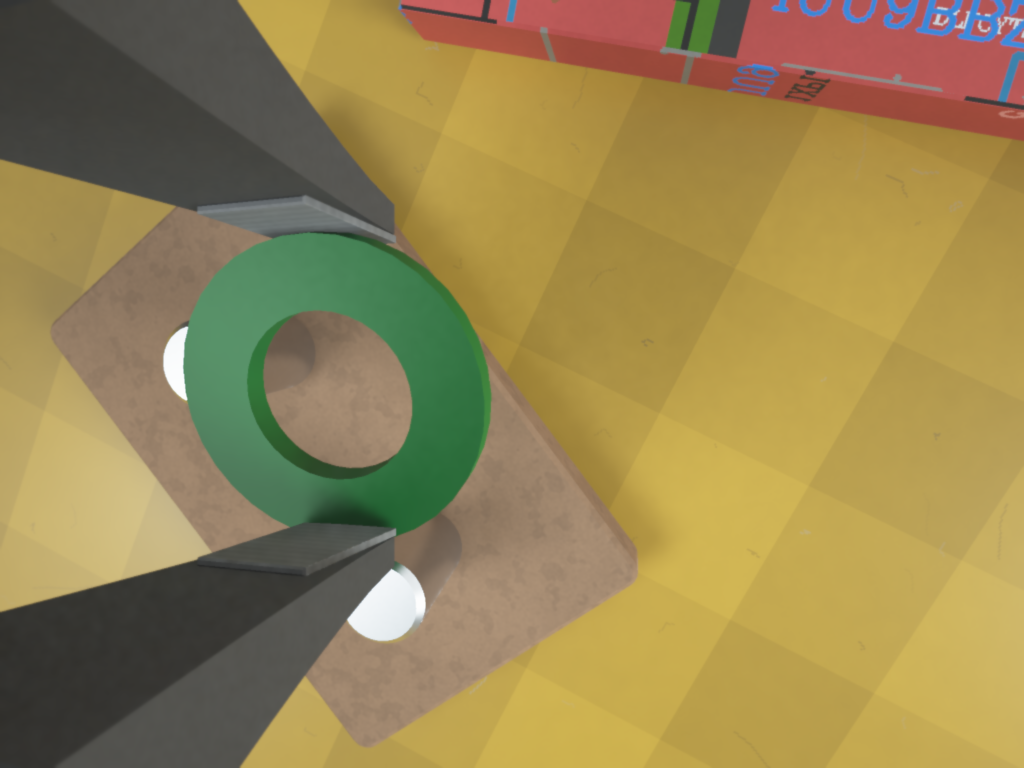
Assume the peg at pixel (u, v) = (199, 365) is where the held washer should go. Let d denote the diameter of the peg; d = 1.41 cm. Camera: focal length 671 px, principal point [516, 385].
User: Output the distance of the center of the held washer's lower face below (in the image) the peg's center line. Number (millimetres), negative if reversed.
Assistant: 8.1

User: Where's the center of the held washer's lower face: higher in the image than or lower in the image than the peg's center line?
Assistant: Lower

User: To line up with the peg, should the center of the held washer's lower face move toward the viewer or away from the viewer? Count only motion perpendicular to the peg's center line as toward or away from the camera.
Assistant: Away

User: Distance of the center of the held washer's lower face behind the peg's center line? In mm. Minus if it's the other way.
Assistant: -23.9

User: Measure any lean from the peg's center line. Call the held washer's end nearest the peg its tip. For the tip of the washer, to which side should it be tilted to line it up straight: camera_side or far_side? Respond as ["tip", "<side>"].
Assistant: ["tip", "far_side"]

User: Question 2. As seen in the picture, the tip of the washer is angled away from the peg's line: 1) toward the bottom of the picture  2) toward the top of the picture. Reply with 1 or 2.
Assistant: 2

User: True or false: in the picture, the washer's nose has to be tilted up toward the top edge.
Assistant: False
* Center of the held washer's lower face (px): [341, 389]
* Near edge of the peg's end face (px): [234, 356]
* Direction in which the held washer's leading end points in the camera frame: [0.20, -0.29, 0.94]
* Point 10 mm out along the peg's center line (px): [154, 373]
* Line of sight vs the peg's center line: 35.4°
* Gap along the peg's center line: 5.3 mm
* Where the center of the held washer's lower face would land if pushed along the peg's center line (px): [356, 384]
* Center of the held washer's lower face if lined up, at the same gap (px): [176, 369]
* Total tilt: 8.9°
